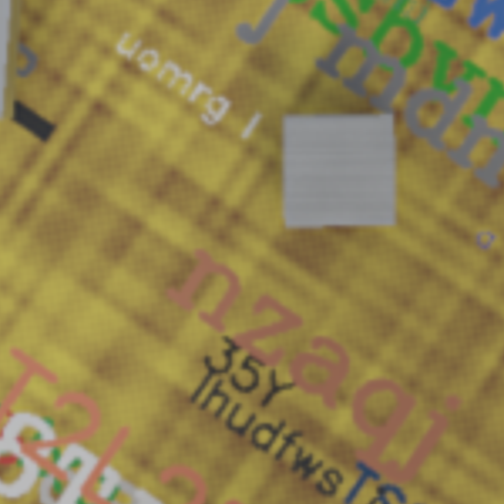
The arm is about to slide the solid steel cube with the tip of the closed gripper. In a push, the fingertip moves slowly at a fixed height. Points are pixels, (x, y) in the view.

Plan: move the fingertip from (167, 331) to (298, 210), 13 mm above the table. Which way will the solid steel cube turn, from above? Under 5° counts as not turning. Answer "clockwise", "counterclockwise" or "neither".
neither
